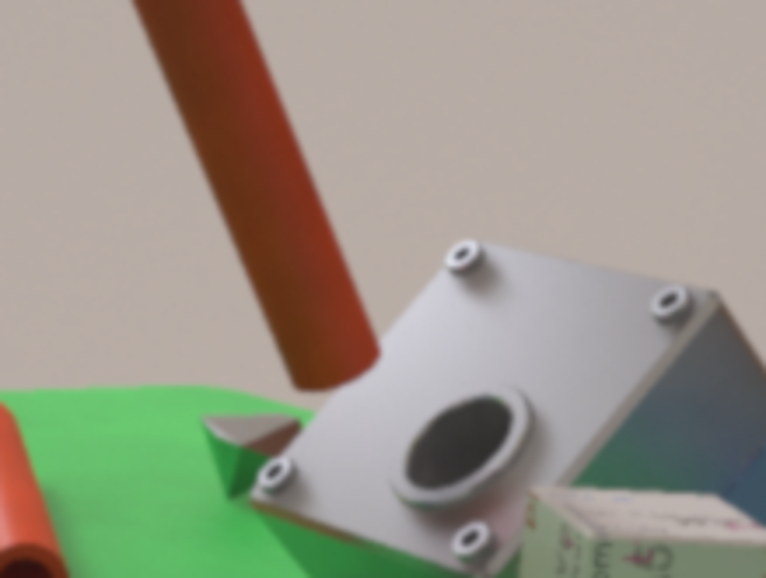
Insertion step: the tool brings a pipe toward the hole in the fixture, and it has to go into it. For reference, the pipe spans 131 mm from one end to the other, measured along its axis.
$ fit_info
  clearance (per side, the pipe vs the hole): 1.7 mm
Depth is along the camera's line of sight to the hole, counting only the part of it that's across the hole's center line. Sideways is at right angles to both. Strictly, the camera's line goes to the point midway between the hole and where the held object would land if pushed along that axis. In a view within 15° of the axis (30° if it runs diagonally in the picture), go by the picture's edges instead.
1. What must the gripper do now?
Swing the pipe's rear end 14° left and 5° towards the camera, pivoting on its tip. Shift the pipe 7.2 mm right and 12.4 mm towards the camera. Then push it straight in.
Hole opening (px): (458, 442)
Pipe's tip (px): (336, 366)
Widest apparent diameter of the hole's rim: 121 px
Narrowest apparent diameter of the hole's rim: 67 px
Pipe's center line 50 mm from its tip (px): (208, 54)
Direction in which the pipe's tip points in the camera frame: [0.34, 0.80, 0.49]
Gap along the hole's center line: 14.6 mm
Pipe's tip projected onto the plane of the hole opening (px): (389, 434)
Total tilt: 15°
